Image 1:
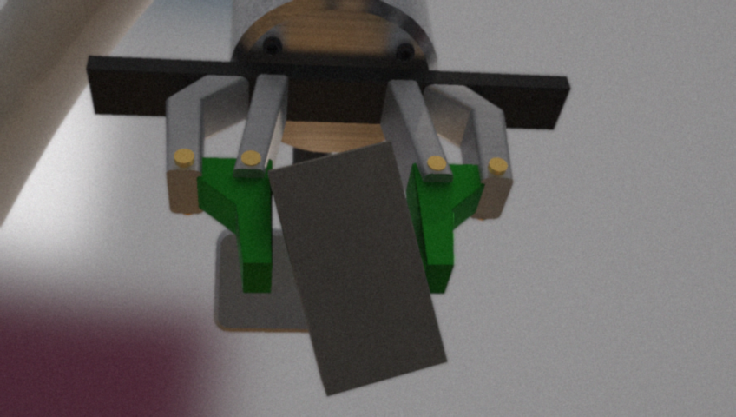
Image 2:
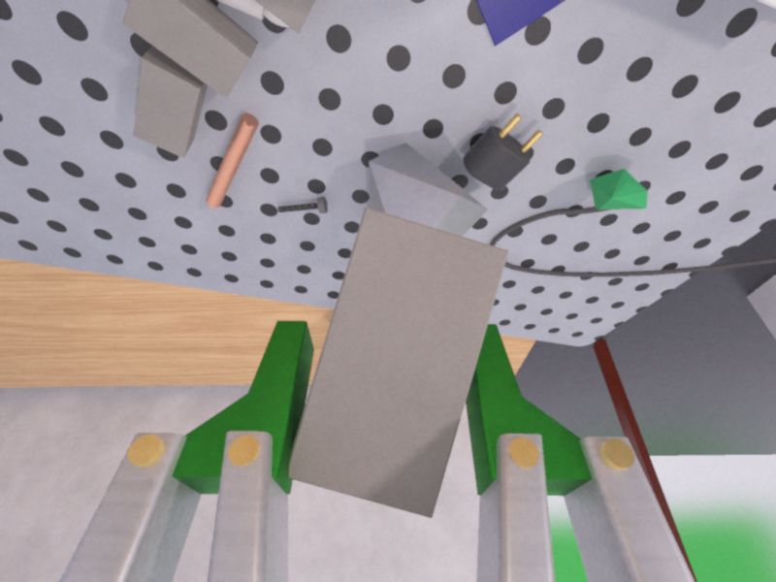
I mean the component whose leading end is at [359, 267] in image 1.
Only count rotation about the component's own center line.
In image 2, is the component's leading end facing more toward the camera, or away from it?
Away
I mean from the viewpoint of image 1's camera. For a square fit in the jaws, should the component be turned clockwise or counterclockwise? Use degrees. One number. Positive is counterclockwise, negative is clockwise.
-16
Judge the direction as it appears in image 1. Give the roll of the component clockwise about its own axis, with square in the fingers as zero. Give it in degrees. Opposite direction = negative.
-16
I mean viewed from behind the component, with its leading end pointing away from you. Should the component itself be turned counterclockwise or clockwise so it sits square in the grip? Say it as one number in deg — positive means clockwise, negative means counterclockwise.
-16
